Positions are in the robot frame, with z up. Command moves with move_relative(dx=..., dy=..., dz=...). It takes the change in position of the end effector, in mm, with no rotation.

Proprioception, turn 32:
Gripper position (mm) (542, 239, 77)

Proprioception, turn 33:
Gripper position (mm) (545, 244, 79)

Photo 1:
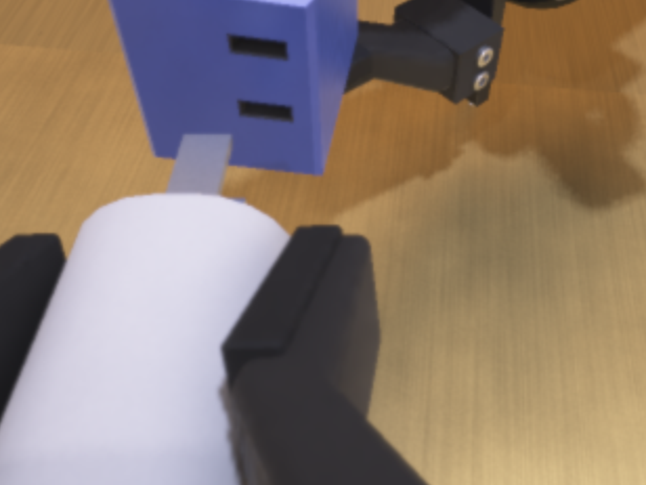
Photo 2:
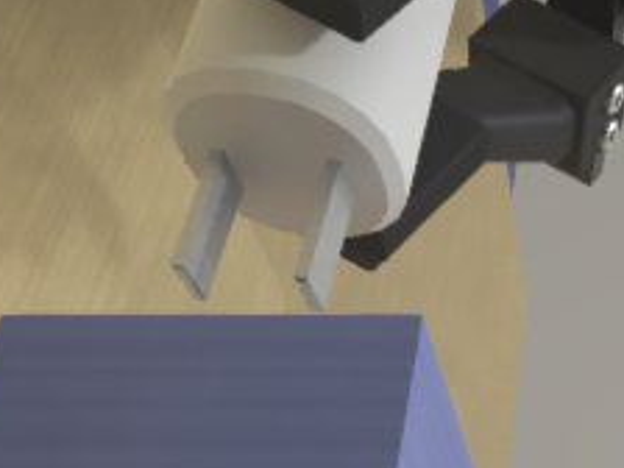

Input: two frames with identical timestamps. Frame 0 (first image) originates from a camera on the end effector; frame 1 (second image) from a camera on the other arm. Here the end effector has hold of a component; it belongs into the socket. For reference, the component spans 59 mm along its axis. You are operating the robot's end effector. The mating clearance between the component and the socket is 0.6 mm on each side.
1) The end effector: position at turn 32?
(542, 239, 77)
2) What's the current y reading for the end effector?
244
